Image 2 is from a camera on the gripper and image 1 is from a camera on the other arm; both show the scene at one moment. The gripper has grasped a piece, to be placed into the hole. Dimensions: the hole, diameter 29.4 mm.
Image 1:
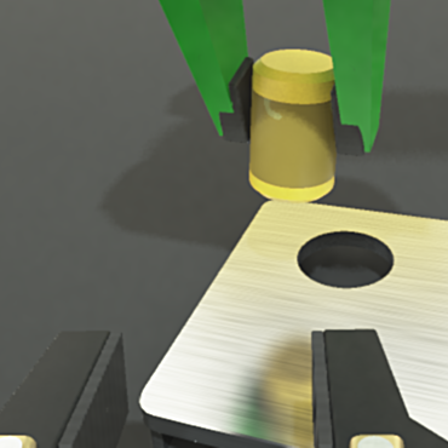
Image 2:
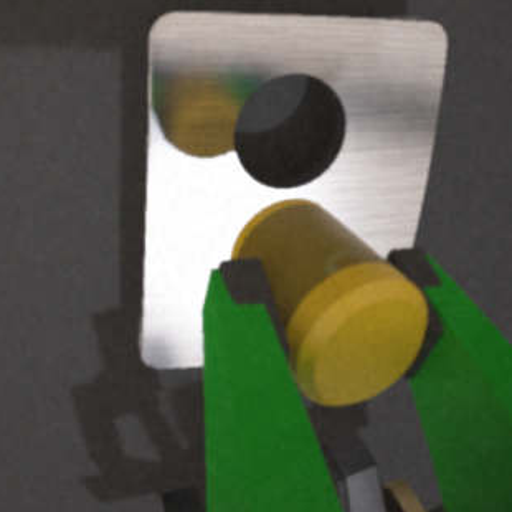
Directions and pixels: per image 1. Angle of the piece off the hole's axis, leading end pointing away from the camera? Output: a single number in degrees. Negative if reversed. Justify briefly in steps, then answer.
If it were straight, the piece would be seen about 60° from end-on
It's seen about 62° from end-on
Its tail end leans 62 - 60 = 2° farther from the camera, so its leading end points closer to the camera
Answer: -2
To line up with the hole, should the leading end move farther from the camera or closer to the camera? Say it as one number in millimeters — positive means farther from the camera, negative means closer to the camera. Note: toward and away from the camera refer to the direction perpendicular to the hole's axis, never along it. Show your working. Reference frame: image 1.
Image 1: leading end at (291, 185), hole at (345, 257)
Image 2: leading end at (280, 248), hole at (291, 133)
Let g be the gap along the axis, d the offset away from image 1's camera, and s the offset to the right in image 1
s ≈ -14.9 mm
In image 1 it looks 19.1 mm out along the axis: 0.81 g + 0.58 d + 0.03 s = 19.1
In image 2 it looks 13.8 mm out along the axis: 0.47 g - 0.73 d + 0.49 s = 13.8
Solving: g = 30.7 mm, d = -9.2 mm
Answer: 9.2
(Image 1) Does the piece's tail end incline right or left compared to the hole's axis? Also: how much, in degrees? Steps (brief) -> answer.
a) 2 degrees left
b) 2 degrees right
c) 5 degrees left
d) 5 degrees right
Leading end at (291, 185)
30 mm back along its center line: (297, 82)
If it were straight, that would be at (286, 83)
The difference has a component of 10.6 px right
At about 3.91 px/mm, that's 10.6 / 3.91 = 2.7 mm
Its tail end leans asin(2.7 / 30) = 5° that way, so its leading end points left
Answer: d
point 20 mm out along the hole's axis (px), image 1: (344, 200)
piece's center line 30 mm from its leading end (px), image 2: (353, 332)
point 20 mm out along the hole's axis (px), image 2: (324, 164)
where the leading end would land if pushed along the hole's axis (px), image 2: (240, 185)
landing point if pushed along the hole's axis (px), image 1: (295, 277)
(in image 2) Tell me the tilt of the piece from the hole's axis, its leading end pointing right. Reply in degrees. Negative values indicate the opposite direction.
-5
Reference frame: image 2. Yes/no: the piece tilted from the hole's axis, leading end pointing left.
yes
